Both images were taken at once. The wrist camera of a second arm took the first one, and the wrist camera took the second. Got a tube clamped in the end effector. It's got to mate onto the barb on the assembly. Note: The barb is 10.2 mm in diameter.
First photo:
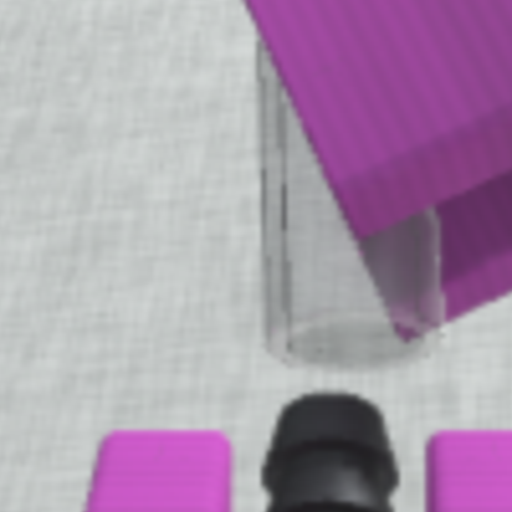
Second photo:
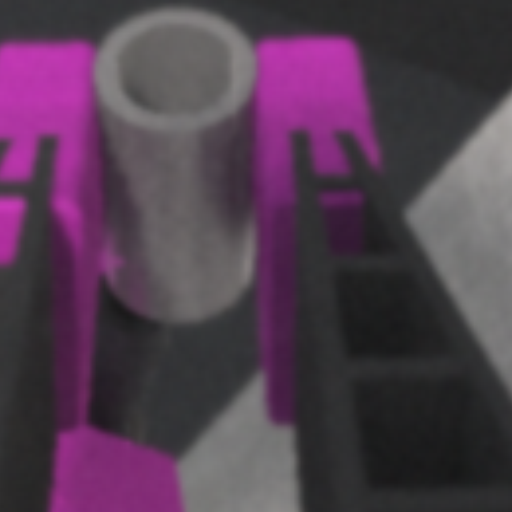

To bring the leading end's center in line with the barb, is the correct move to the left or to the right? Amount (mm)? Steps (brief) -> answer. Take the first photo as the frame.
Leading end at [354, 344], barb at [330, 422]
Gap along the axis ≈ 8.6 mm
Pushed straight on, it lands at [354, 438]
Its miss has a component of 24.0 px to the right
Scale that way ≈ 13.35 px/mm
Offset = 24.0 / 13.35 = 1.8 mm
Answer: Left, 1.8 mm
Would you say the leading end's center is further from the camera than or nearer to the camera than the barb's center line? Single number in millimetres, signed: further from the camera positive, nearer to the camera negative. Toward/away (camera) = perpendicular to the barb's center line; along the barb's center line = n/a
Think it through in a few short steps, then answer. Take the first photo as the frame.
The first photo: leading end at [354, 344], barb at [330, 422]
The second photo: leading end at [179, 260], barb at [132, 299]
Let g be the gap along the axis, d the offset away from the first photo's camera, and s the offset to the right in the first photo
s ≈ 1.8 mm
In the first photo it looks 6.0 mm out along the axis: 0.83 g - 0.56 d = 6.0
In the second photo it looks 2.7 mm across the axis (right is positive): 0.88 d + 0.48 s = 2.7
Solving: g = 8.6 mm, d = 2.1 mm
Answer: 2.1
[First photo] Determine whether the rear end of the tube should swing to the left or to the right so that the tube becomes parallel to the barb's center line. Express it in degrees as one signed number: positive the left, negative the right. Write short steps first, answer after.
Leading end at [354, 344]
10 mm back along its center line: [349, 225]
If it were straight, that would be at [354, 243]
The difference has a component of 5.9 px to the left
At about 12.42 px/mm, that's 5.9 / 12.42 = 0.5 mm
Its rear end leans asin(0.5 / 10) = 3° that way, so its leading end points to the right
Answer: -3
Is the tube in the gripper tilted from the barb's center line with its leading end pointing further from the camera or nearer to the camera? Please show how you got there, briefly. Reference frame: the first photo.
Leading end at [354, 344]
10 mm back along its center line: [349, 225]
If it were straight, that would be at [354, 243]
The difference has a component of 21.6 px nearer to the camera
At about 7.84 px/mm, that's 21.6 / 7.84 = 2.8 mm
Its rear end leans asin(2.8 / 10) = 16° that way, so its leading end points further from the camera
Answer: Further
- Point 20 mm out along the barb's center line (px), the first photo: [332, 214]
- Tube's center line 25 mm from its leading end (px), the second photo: [175, 79]
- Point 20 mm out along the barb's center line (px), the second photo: [187, 168]
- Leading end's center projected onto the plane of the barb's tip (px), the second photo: [155, 314]
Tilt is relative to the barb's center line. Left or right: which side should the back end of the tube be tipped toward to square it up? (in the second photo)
Right
